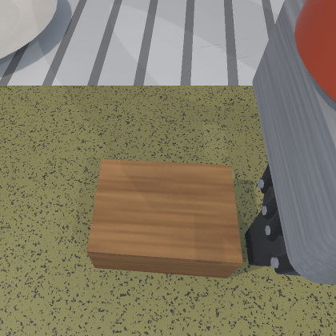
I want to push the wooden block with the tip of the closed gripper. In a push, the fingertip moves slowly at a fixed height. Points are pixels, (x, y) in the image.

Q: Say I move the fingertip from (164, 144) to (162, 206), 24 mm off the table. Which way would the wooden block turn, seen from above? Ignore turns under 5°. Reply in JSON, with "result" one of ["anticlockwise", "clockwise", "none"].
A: {"result": "none"}
